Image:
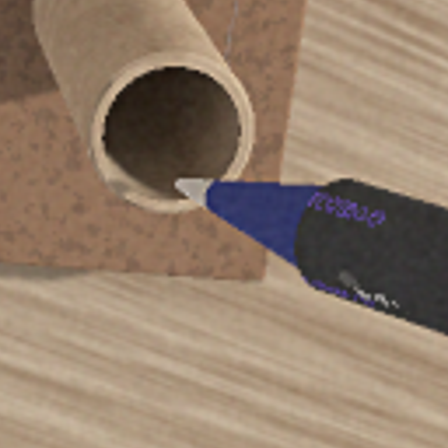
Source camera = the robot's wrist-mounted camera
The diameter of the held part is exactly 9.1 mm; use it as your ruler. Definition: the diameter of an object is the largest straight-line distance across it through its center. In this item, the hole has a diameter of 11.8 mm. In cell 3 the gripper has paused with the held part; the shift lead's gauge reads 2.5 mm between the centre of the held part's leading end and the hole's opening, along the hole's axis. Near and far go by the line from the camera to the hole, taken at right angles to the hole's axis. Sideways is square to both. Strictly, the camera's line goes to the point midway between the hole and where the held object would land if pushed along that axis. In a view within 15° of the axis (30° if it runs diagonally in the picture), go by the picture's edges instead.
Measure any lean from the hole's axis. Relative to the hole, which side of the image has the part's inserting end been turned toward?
Left
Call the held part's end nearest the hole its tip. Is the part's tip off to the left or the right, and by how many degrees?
The left, 29°
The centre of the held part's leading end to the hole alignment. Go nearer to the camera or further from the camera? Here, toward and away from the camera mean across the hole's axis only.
nearer
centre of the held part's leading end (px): (179, 183)
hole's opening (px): (171, 134)
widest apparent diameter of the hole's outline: 140 px
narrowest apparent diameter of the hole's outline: 132 px
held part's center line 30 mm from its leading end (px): (443, 269)
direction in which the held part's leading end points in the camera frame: [-0.65, -0.25, 0.71]
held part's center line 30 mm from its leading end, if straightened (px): (246, 310)
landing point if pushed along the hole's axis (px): (174, 174)
